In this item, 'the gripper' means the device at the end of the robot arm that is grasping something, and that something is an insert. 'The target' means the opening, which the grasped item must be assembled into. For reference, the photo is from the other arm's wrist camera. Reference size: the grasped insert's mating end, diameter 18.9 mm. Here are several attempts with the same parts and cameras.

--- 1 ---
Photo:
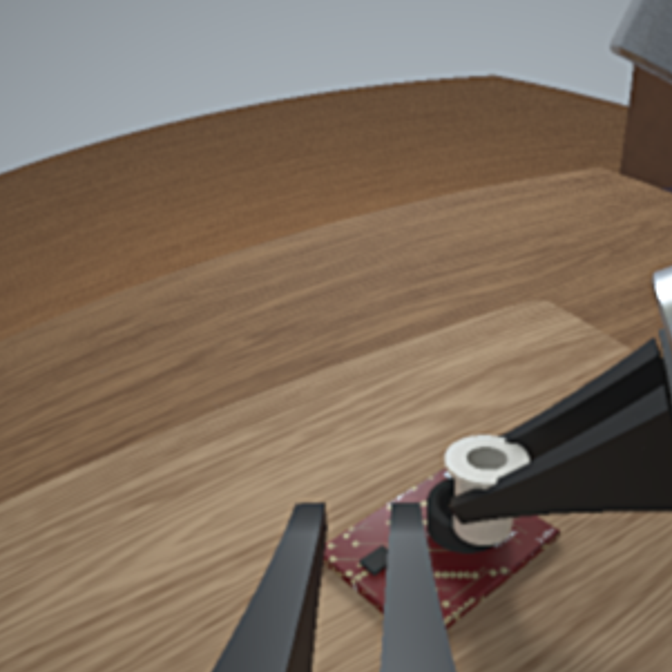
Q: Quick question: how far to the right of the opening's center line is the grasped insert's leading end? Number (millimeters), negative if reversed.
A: 6.0

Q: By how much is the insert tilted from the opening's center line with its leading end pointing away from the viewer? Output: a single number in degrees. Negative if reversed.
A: -4

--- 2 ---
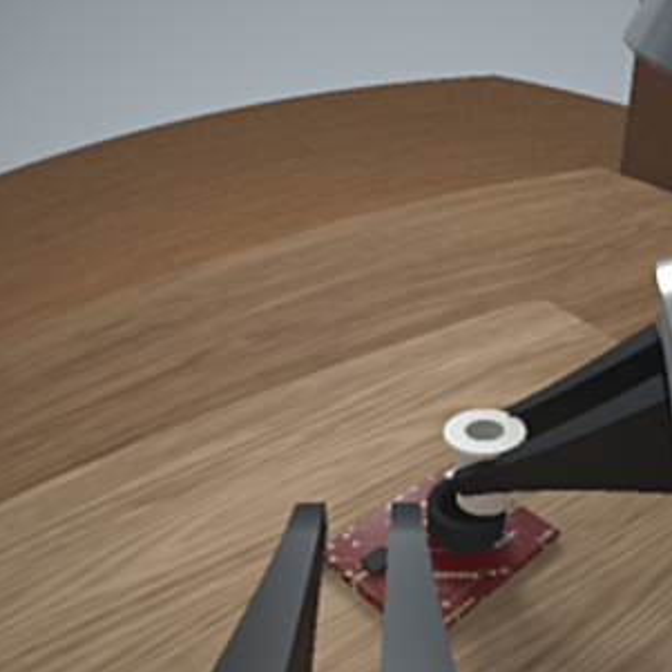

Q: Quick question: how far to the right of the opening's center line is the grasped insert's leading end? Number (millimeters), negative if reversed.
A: 6.0

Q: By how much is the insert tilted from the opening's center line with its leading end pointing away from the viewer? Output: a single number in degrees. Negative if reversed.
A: -4

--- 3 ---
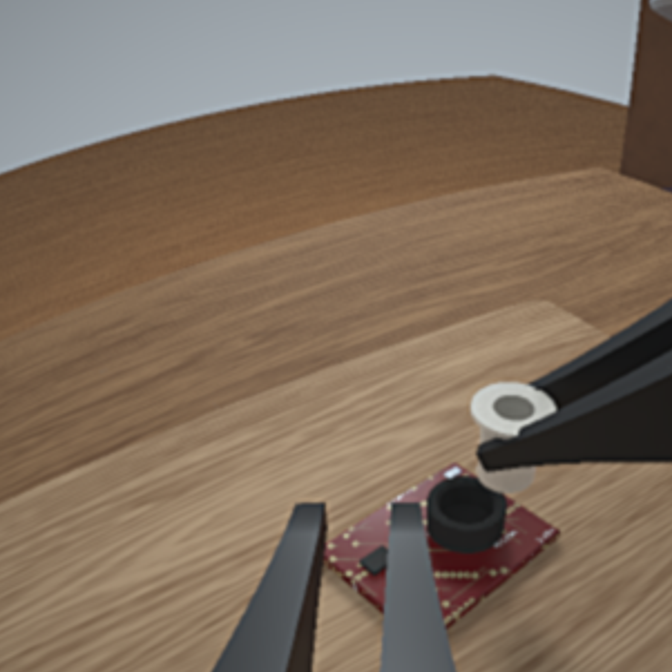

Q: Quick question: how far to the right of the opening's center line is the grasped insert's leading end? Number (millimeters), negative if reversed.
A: 11.8

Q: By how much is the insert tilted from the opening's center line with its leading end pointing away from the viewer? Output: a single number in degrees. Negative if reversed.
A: 3

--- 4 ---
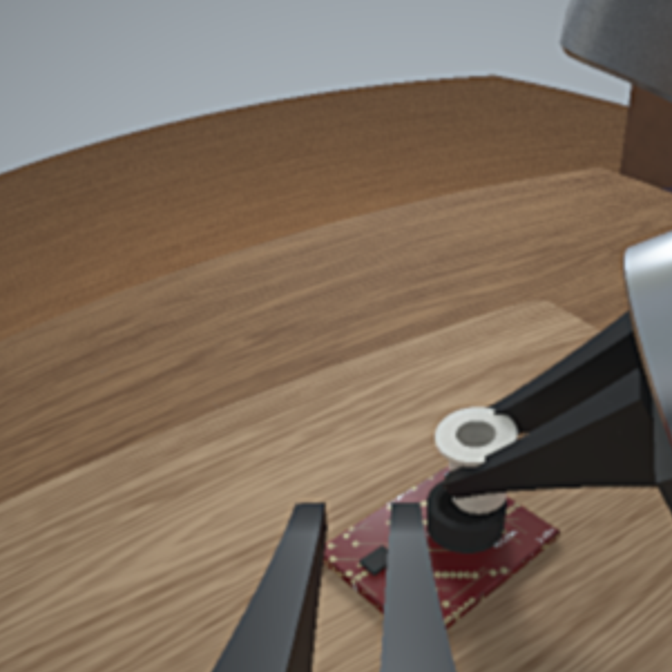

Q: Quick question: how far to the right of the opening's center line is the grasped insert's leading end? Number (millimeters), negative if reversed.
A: 4.0

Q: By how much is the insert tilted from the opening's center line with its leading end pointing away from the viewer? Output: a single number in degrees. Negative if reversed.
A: 5

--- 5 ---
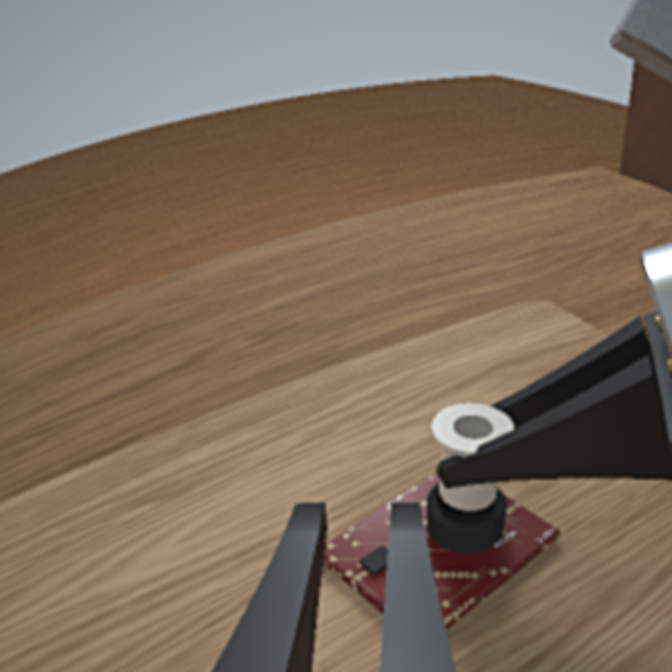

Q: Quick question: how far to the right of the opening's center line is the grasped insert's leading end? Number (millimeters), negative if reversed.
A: 0.0

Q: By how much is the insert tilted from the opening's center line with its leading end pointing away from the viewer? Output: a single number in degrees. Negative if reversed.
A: 0

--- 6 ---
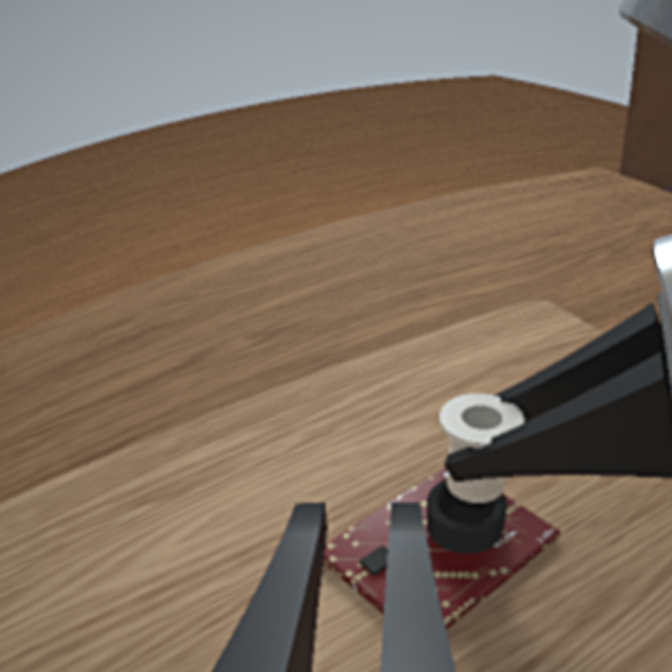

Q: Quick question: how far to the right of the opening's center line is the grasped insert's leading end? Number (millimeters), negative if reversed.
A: 2.5

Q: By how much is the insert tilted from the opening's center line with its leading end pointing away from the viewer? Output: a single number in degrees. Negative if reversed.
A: 0

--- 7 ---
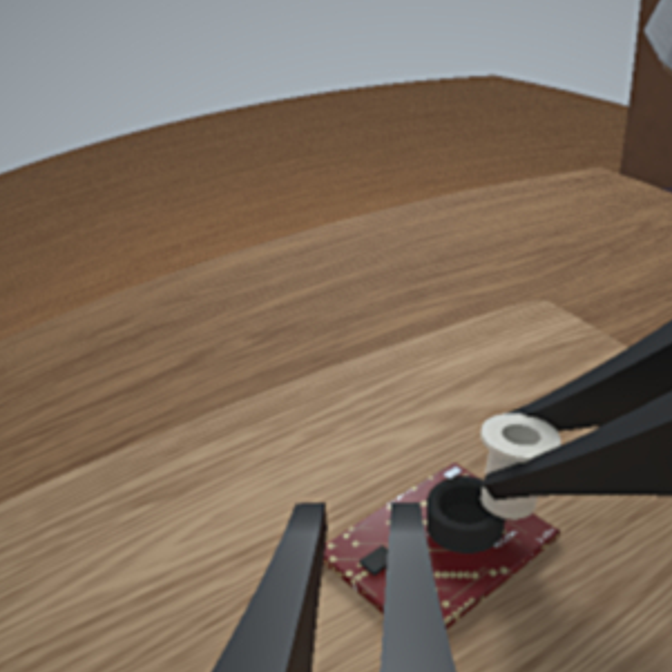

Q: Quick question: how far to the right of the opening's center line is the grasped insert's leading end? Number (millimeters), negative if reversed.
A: 14.1

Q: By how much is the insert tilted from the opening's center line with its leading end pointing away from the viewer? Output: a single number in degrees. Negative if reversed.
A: -5

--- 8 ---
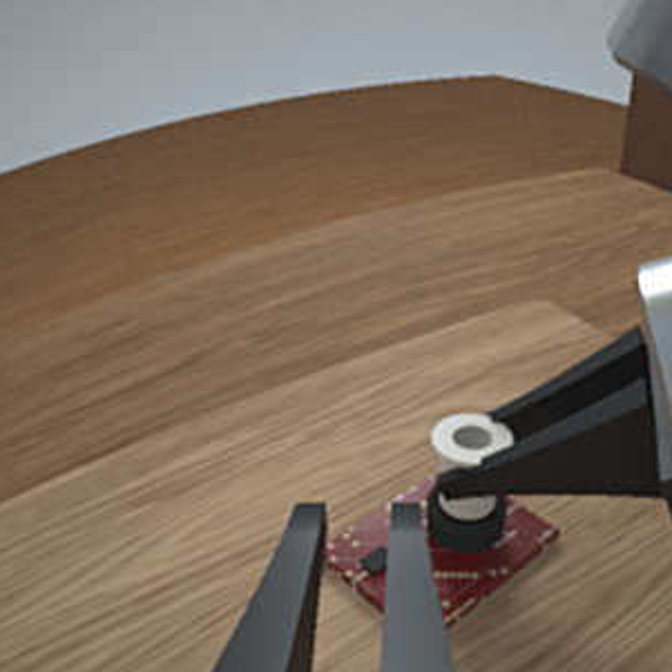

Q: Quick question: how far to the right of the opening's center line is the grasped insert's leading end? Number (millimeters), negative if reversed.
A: 0.0

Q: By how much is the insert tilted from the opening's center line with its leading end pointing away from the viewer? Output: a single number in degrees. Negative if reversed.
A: 0
